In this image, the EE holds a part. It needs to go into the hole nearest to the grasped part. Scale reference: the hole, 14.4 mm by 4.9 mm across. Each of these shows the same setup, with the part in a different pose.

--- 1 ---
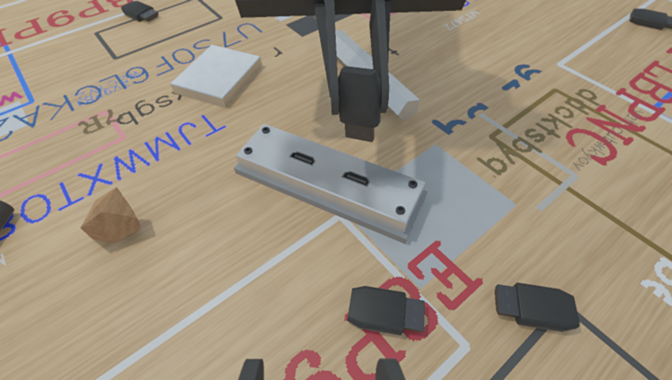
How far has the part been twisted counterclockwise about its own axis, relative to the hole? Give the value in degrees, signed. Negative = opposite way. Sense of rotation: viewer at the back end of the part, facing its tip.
3.0

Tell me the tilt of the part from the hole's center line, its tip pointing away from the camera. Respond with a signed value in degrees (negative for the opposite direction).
-10.9

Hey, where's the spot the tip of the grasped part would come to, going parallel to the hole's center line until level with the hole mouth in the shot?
(358, 176)

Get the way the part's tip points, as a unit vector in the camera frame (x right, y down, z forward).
[0.08, 0.74, 0.67]

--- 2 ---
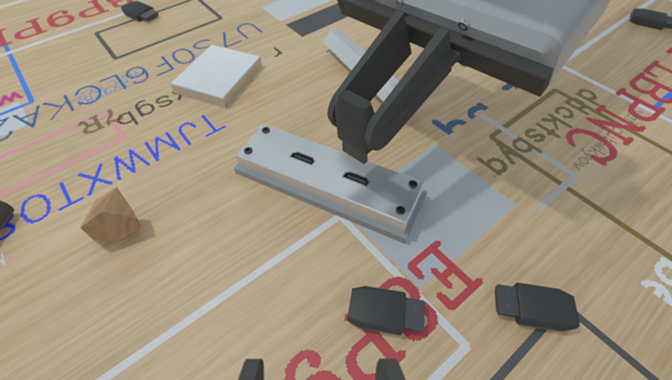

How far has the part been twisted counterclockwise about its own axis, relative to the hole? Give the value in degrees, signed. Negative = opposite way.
-15.9

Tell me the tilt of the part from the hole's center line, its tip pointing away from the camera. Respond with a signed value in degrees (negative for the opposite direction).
-0.9

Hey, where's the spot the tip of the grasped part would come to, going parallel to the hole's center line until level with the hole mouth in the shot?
(354, 184)

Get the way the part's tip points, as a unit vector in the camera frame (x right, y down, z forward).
[0.06, 0.61, 0.79]

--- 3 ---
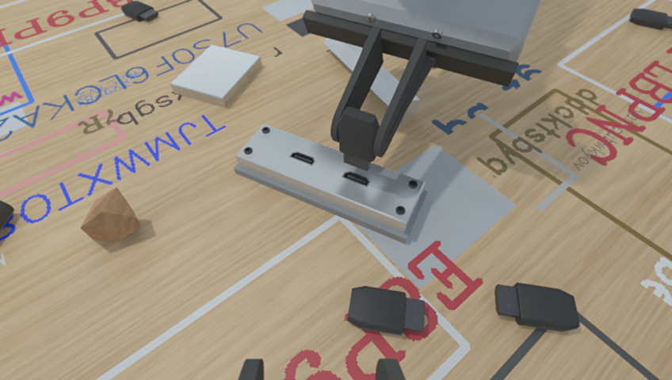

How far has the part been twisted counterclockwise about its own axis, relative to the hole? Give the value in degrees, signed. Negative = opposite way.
0.0

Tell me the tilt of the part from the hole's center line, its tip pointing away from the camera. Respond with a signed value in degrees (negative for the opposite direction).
0.0

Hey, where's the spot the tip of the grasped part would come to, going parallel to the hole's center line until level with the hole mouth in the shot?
(356, 178)

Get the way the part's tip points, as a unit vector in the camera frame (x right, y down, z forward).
[0.01, 0.60, 0.80]

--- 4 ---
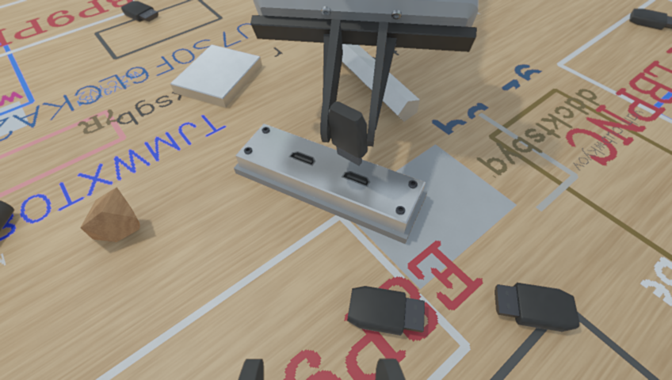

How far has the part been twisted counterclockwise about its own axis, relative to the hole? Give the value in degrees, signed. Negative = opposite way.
-10.6

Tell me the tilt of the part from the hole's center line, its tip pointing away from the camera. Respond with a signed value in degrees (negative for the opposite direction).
5.6

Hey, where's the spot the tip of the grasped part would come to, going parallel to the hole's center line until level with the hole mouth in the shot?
(350, 176)

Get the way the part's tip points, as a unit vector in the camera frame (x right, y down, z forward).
[0.09, 0.52, 0.85]

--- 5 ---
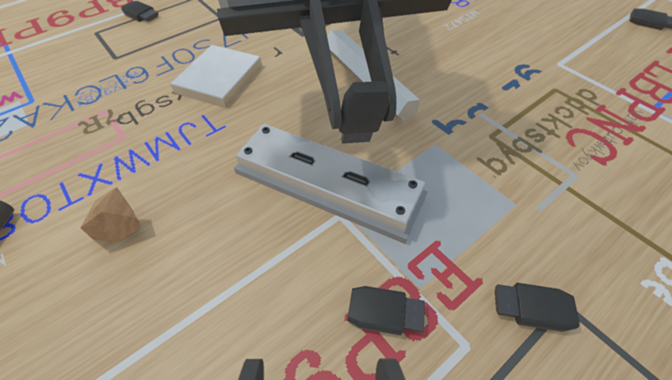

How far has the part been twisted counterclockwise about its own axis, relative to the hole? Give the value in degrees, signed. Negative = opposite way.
37.7

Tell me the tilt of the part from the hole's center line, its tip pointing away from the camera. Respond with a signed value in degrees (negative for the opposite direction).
5.8

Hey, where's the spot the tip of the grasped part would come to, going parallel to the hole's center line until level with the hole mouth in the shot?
(353, 179)

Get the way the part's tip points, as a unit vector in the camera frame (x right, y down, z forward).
[-0.14, 0.50, 0.86]

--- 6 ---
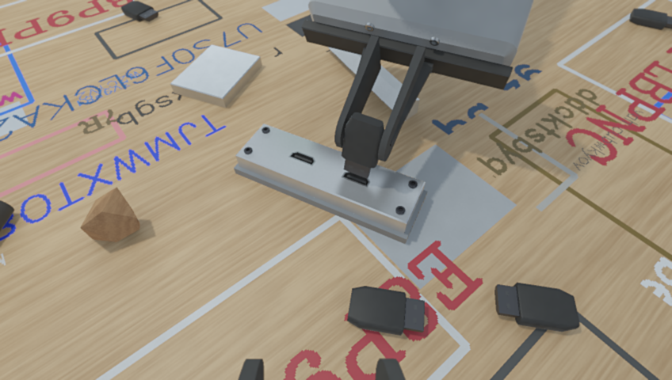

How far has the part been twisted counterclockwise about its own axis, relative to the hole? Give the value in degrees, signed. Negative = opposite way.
2.6

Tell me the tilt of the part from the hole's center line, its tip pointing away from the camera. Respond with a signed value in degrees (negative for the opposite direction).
-7.7

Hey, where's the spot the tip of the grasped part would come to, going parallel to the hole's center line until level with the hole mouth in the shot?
(356, 178)

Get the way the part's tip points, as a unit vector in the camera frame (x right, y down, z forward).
[-0.11, 0.69, 0.72]

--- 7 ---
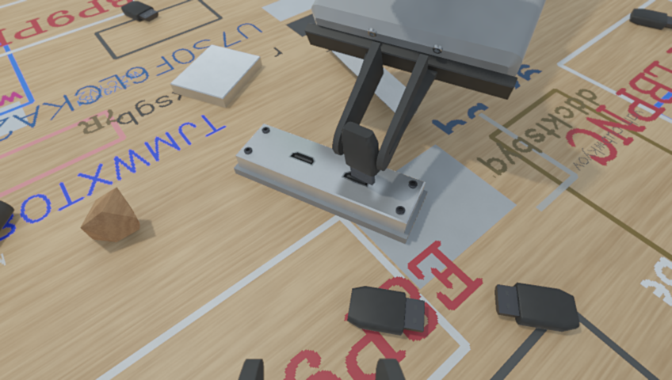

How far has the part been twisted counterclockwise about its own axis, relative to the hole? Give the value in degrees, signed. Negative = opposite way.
-11.8

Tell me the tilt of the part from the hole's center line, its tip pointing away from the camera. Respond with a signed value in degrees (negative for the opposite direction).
-2.5

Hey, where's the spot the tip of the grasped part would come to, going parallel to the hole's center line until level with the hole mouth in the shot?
(363, 182)

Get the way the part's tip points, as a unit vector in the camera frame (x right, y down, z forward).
[0.14, 0.63, 0.76]

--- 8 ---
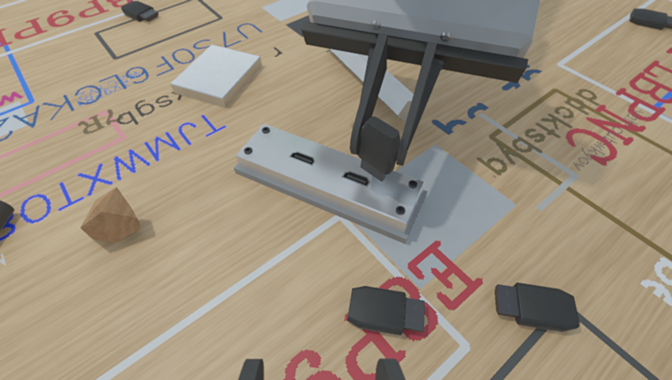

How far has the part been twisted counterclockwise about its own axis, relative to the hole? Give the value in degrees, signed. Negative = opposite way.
-12.9

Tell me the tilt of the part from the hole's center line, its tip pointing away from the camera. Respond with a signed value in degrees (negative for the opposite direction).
3.9

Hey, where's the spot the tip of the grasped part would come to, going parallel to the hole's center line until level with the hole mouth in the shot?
(372, 185)

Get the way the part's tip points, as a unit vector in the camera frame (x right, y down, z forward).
[-0.04, 0.53, 0.84]
